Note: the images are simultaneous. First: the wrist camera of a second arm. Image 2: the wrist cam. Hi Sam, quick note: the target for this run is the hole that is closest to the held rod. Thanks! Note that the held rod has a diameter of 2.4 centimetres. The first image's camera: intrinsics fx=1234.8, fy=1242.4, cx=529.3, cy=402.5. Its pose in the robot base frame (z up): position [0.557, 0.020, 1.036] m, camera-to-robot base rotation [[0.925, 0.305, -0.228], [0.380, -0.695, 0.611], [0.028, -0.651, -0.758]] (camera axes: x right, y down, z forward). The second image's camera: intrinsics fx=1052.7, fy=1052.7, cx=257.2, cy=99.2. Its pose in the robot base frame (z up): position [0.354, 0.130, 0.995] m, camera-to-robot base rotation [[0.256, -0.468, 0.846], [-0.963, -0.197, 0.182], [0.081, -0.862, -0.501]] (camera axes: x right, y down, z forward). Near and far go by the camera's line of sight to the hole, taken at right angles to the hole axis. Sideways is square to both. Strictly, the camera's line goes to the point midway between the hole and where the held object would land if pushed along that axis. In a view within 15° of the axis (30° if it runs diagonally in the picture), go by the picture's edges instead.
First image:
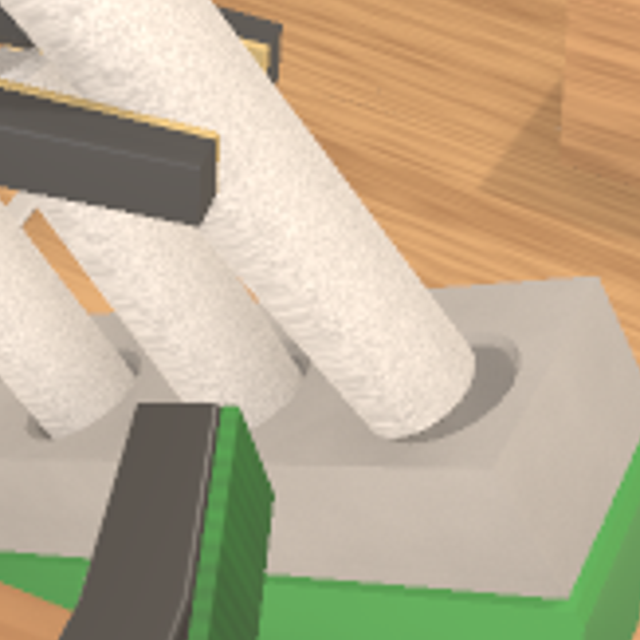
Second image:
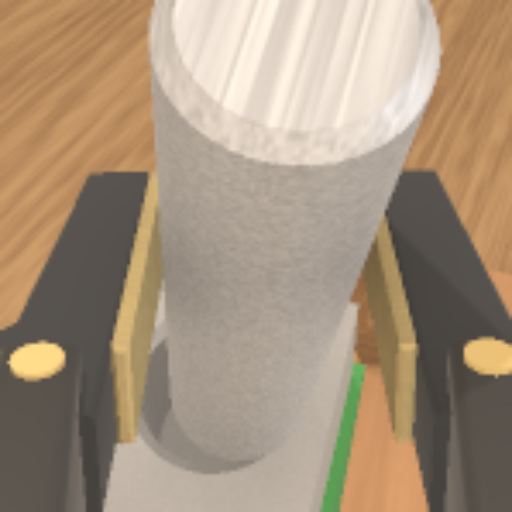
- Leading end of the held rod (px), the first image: [425, 394]
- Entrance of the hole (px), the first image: [446, 385]
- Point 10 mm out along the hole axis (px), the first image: [423, 346]
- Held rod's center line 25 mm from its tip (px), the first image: [352, 303]
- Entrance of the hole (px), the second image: [214, 384]
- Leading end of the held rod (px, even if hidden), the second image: [239, 391]
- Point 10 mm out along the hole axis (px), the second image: [209, 364]
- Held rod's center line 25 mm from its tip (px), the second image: [245, 349]
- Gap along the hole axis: 2 mm
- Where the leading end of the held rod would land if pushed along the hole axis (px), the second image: [239, 396]
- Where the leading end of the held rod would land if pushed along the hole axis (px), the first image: [431, 403]
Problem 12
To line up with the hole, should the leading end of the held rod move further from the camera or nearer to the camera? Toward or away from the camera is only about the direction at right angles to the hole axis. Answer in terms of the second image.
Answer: Further
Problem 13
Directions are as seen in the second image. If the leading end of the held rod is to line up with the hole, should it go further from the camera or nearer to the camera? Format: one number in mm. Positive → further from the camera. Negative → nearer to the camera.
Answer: +3
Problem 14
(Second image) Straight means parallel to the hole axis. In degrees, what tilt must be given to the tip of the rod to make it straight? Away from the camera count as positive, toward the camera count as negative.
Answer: -6°
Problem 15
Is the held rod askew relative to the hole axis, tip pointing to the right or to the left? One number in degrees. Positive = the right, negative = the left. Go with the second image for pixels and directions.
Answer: -4
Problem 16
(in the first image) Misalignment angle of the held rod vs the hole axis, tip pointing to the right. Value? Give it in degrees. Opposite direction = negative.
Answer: +7
